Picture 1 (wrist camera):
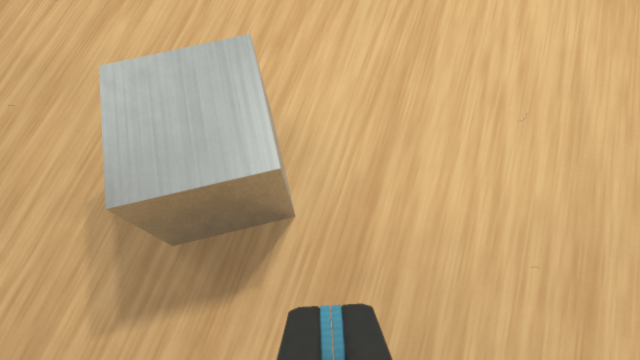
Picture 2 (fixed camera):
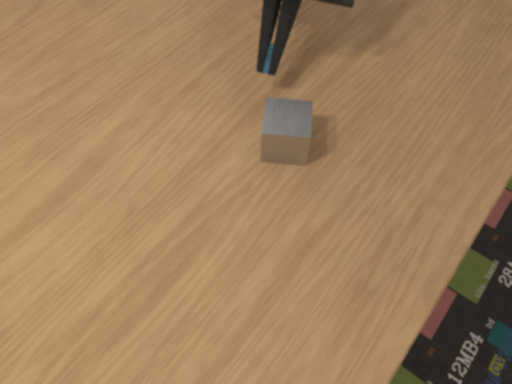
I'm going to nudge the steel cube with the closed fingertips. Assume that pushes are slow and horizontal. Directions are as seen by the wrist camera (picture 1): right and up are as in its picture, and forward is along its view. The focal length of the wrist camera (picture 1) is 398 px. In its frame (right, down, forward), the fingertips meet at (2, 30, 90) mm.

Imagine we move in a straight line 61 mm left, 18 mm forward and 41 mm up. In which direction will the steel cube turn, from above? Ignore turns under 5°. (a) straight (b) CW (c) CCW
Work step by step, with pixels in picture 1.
The push goes from (330, 310) to (105, 140).
In picture 1, it goes mostly left.
The center of mass is at (207, 149). Projected to the push's height, it's at (190, 123).
The push's line passes below the center of mass.
Pushing left, below the center of mass, turns it clockwise.
Answer: b
